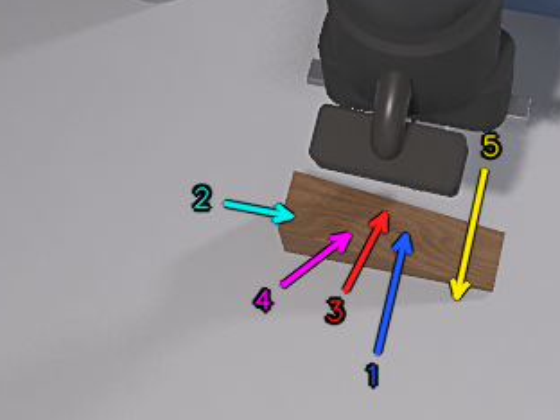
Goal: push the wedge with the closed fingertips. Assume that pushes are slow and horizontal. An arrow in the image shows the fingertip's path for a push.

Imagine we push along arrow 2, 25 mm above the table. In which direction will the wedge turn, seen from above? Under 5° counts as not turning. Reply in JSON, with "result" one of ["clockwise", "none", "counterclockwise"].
{"result": "none"}
